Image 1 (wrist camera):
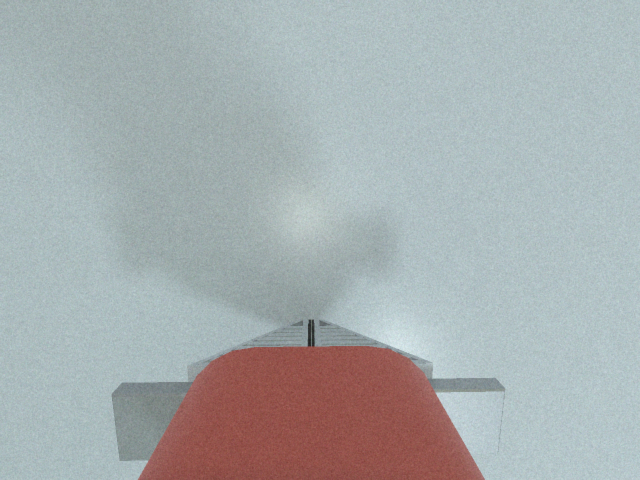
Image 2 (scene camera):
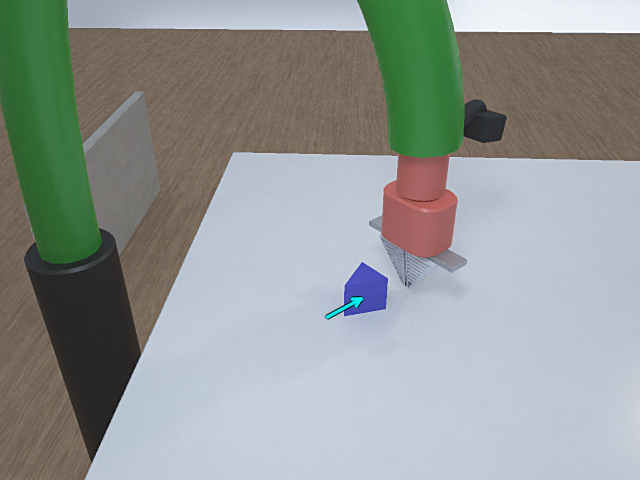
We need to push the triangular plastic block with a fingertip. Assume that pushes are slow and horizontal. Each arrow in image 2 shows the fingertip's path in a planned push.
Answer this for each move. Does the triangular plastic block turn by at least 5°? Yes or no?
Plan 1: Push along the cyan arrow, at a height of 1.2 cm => No
